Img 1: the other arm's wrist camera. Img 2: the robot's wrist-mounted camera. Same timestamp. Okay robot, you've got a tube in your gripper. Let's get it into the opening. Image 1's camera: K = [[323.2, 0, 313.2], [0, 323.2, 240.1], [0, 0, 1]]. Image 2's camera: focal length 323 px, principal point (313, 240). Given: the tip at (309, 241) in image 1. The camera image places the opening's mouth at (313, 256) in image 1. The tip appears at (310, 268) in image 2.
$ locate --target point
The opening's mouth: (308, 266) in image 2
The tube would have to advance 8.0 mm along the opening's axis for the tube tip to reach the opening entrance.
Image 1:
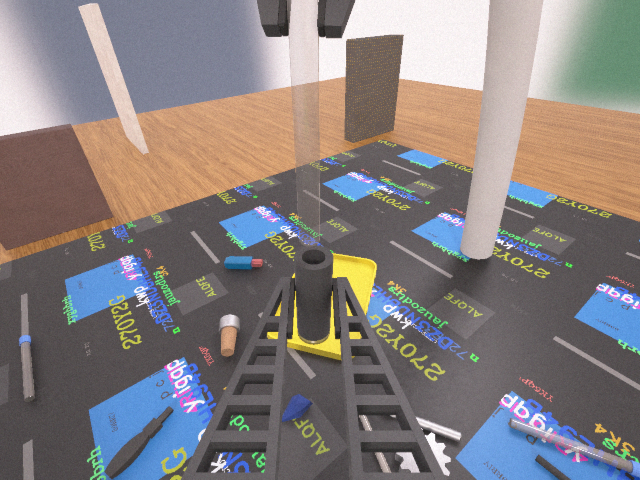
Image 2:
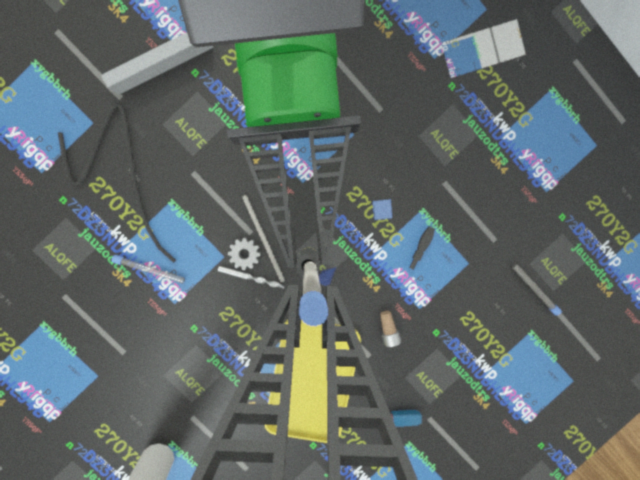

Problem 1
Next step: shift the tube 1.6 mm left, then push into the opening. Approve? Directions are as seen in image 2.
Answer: Yes. It's already straight, so go ahead.
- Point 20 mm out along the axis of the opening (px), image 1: (313, 215)
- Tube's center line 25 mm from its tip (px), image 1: (308, 184)
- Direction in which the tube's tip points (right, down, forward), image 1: [0.02, 0.81, 0.58]
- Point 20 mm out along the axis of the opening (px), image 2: (307, 271)
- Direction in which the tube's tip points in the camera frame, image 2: [-0.02, -0.08, 1.00]
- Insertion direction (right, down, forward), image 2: [-0.01, -0.08, 1.00]
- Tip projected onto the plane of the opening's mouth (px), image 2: (310, 266)
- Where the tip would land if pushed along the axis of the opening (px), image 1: (309, 256)
